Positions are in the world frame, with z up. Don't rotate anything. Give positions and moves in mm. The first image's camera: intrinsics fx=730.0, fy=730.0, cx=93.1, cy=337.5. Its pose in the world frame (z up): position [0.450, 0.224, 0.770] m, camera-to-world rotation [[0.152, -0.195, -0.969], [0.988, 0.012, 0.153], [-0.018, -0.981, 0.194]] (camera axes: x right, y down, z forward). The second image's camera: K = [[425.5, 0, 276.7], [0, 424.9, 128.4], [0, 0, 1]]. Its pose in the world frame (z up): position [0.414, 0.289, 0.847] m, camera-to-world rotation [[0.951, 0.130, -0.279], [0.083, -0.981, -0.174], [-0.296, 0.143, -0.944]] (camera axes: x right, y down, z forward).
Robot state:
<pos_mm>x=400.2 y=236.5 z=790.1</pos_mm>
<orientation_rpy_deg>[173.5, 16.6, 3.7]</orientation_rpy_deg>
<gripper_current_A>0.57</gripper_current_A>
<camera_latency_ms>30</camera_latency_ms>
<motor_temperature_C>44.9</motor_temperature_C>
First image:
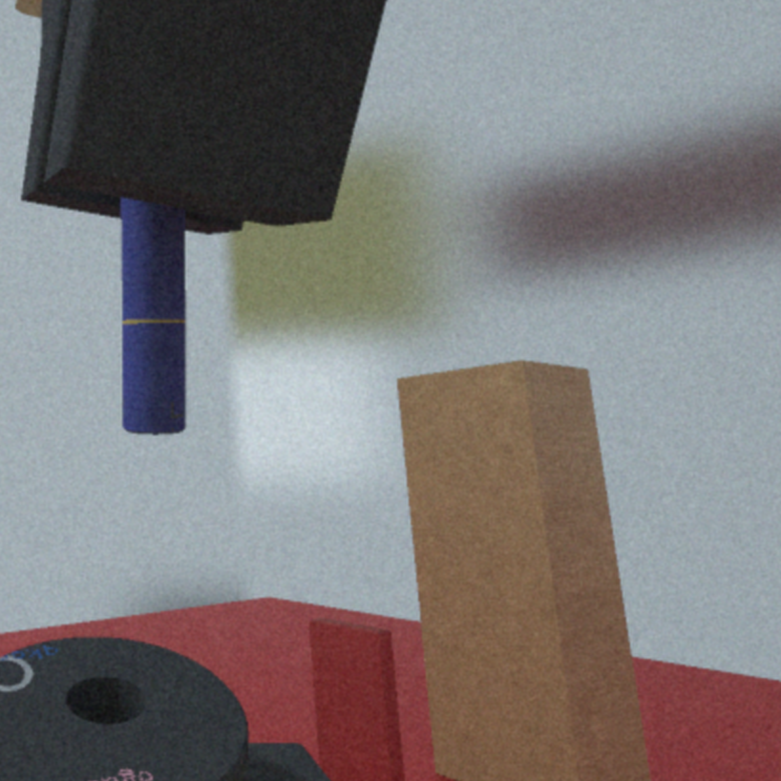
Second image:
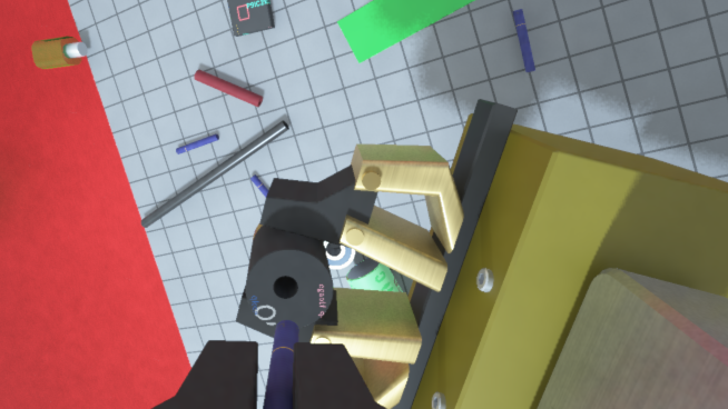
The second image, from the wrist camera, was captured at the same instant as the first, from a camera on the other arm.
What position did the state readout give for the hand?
x=400.2 y=236.5 z=790.1
